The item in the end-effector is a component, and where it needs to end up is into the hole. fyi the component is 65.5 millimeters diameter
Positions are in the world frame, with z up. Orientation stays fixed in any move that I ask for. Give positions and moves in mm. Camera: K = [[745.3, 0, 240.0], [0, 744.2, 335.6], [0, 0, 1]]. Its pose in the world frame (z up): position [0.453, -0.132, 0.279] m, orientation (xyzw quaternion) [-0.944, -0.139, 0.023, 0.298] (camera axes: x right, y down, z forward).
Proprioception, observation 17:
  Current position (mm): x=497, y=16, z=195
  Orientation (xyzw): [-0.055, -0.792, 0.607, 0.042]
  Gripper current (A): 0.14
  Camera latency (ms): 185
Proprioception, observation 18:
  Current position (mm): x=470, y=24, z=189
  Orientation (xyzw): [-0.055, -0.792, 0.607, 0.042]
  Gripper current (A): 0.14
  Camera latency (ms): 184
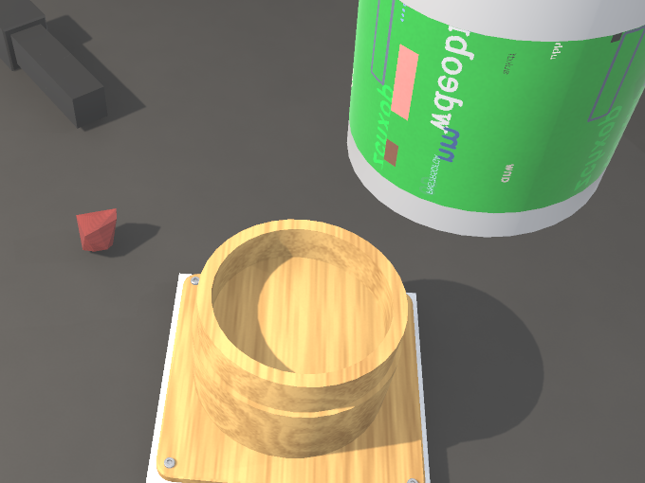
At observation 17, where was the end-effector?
x=497, y=16, z=195
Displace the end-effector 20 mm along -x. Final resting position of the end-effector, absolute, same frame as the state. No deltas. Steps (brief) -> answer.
Now at x=470, y=24, z=189
Move by x=-20, y=0, z=0
x: 470 - 20 = 450
y: 24 + 0 = 24
z: 189 + 0 = 189
So: x=450, y=24, z=189
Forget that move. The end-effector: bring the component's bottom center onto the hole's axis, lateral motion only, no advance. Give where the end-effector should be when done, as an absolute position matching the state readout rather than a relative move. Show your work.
Now at x=470, y=24, z=189
Move by x=-38, y=4, z=0
x: 470 - 38 = 432
y: 24 + 4 = 28
z: 189 + 0 = 189
So: x=432, y=28, z=189
